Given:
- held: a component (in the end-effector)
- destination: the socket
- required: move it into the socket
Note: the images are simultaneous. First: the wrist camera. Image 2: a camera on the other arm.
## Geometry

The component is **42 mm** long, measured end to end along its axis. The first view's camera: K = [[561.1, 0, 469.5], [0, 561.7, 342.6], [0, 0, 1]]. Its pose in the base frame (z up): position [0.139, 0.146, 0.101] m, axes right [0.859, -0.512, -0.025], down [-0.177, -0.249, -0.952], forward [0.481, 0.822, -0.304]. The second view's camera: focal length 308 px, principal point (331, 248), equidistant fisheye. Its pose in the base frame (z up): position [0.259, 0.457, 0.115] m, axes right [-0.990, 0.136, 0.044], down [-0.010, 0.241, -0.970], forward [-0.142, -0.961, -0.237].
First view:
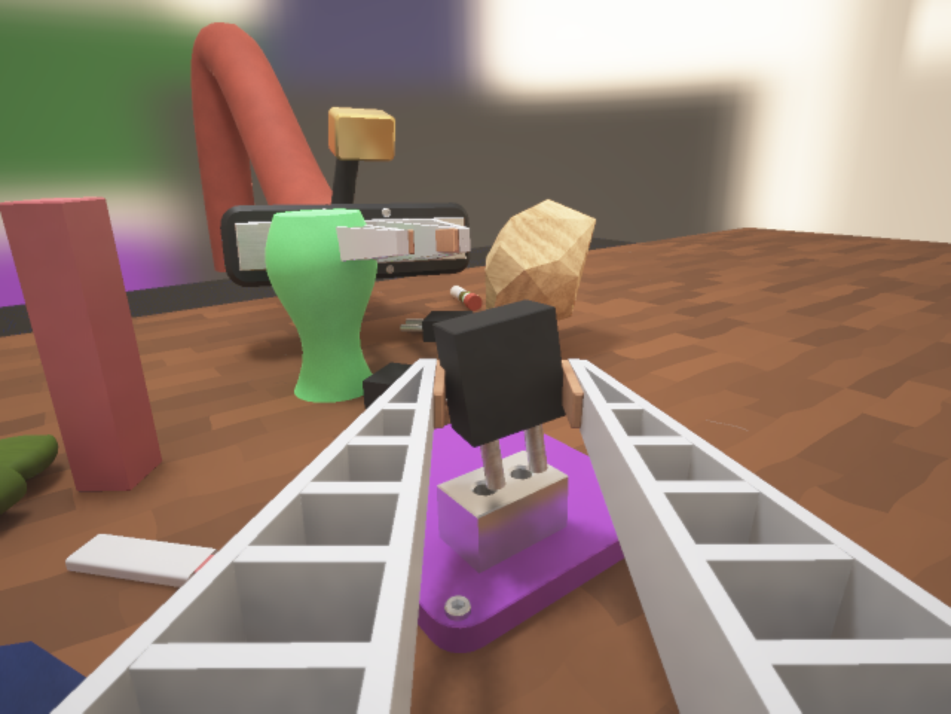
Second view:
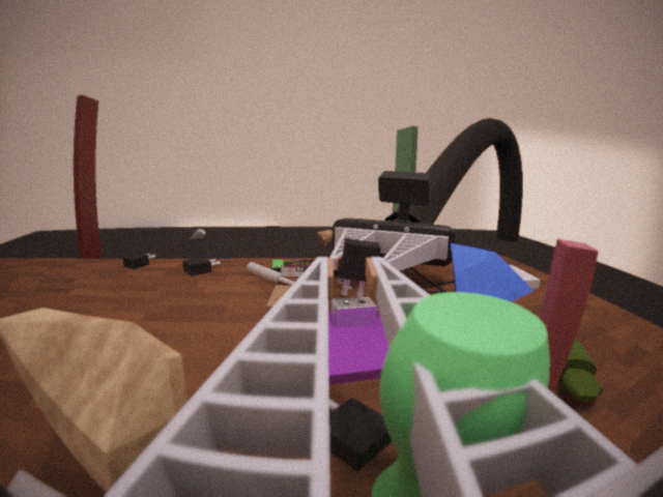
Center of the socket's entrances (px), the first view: (503, 479)
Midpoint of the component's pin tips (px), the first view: (517, 476)
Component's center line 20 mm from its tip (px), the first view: (506, 402)
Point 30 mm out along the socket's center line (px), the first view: (502, 370)
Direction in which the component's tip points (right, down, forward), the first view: [0.16, 0.95, 0.28]
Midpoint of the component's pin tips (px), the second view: (352, 294)
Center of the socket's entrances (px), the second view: (354, 302)
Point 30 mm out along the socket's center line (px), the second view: (357, 263)
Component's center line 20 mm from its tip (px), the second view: (357, 270)
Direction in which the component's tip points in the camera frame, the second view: [-0.16, 0.94, 0.30]
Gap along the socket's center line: 3.6 mm
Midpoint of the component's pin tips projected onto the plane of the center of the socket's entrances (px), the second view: (352, 299)
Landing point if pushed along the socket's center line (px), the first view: (517, 489)
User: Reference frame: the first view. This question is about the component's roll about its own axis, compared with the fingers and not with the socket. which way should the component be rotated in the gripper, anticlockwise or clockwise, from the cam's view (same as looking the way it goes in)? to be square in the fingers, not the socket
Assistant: clockwise
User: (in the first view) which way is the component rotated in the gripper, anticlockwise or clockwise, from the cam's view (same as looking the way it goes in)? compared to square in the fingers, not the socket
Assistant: anticlockwise
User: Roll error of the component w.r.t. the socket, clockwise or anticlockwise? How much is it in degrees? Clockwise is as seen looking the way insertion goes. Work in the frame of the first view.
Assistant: 12.1° clockwise
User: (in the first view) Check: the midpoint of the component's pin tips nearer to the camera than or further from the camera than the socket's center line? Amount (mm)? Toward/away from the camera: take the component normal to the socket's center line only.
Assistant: 4.3 mm nearer
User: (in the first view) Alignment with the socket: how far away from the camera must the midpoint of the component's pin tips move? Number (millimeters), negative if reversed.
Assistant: 4.3
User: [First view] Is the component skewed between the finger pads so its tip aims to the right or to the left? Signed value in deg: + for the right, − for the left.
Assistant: 9.4
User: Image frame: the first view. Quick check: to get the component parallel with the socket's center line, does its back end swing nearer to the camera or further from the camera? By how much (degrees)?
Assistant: 0.8° nearer
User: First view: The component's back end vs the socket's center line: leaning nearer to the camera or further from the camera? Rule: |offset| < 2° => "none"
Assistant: none
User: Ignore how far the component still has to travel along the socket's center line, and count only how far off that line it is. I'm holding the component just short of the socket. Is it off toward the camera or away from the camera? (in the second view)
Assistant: It's off away from the camera.
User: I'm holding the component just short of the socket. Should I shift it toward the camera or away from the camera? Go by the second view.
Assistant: I should shift it toward the camera.
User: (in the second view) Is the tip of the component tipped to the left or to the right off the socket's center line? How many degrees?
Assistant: 6.8° left
